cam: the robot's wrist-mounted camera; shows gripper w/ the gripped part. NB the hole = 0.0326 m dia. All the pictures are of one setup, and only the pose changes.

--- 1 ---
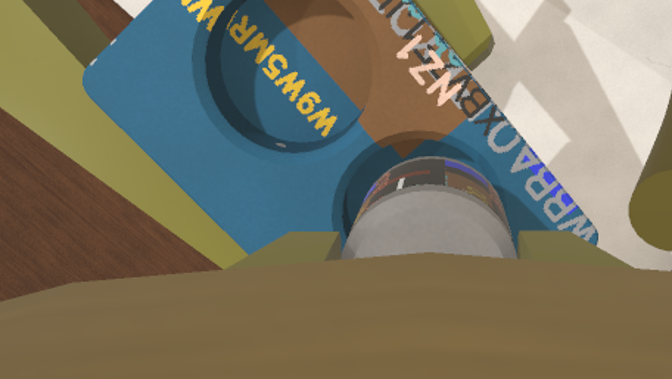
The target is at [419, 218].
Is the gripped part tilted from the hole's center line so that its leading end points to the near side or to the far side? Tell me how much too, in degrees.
0 deg

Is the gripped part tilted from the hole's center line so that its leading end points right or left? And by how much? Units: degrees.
Right, 3 deg
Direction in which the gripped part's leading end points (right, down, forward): [0.03, -0.34, 0.94]

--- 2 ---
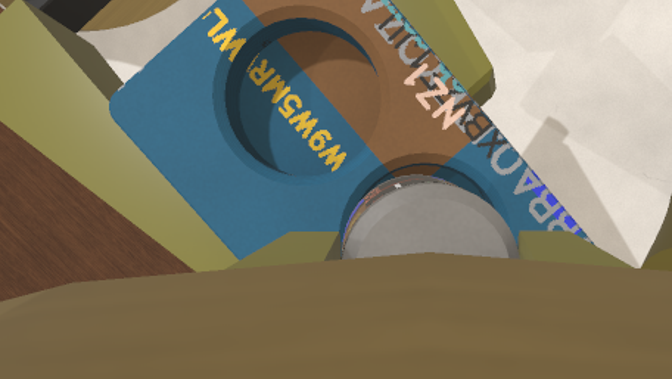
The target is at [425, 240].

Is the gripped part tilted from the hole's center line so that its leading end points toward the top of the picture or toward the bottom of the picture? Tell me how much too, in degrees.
Up, 4 deg

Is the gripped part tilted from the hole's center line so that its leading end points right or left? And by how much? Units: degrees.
Left, 5 deg
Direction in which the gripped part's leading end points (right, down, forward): [-0.10, -0.18, 0.98]

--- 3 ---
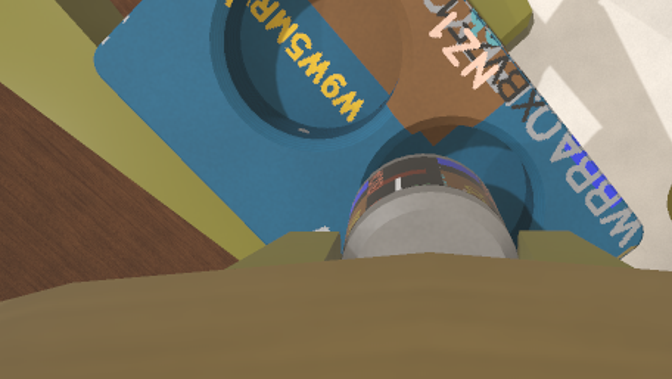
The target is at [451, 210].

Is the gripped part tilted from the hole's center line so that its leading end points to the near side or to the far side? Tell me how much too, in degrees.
0 deg

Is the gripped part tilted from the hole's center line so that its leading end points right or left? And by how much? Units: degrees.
Left, 3 deg
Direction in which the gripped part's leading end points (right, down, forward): [-0.05, -0.36, 0.93]

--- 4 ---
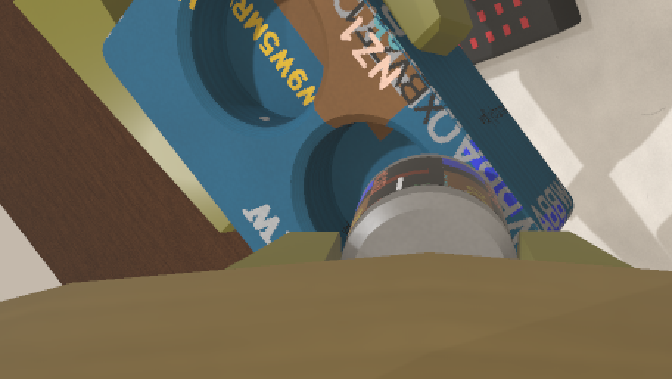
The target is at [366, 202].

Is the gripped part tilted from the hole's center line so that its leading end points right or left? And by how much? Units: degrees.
Left, 22 deg
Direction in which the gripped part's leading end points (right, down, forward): [0.00, -0.36, 0.93]

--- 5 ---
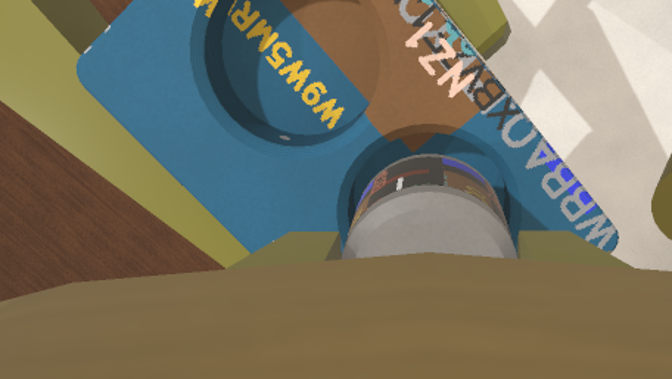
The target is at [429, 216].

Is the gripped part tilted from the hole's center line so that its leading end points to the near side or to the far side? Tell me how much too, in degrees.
0 deg

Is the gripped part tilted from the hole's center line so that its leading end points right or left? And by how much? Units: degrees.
0 deg
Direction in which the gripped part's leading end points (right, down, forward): [0.00, -0.36, 0.93]

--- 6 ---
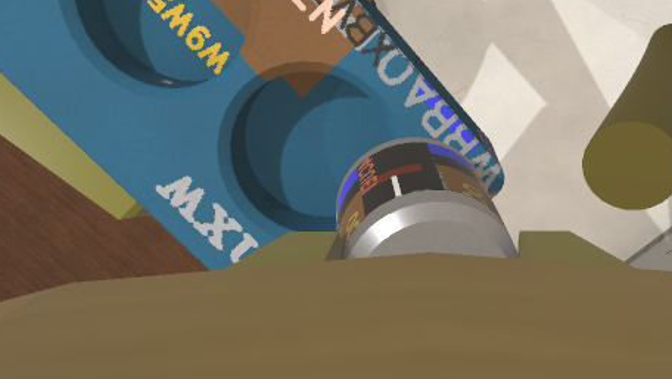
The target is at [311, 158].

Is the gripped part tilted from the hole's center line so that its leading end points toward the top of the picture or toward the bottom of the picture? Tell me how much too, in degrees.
Up, 10 deg

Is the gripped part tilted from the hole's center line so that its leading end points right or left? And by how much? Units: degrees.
Left, 8 deg
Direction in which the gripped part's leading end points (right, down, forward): [-0.14, -0.50, 0.85]

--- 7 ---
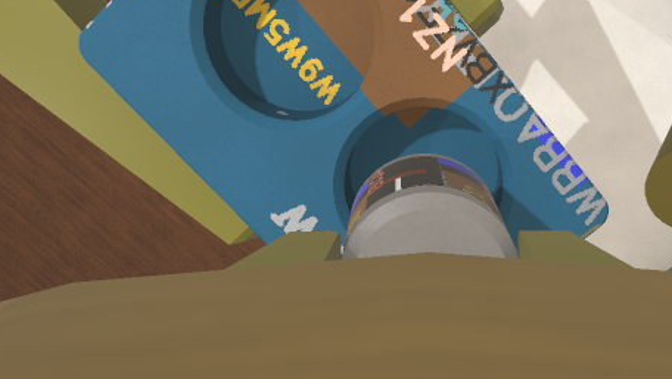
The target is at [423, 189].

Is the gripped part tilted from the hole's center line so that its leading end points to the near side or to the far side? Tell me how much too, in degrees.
0 deg

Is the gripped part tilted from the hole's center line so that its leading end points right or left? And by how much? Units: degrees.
Left, 2 deg
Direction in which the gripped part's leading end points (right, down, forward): [-0.04, -0.36, 0.93]
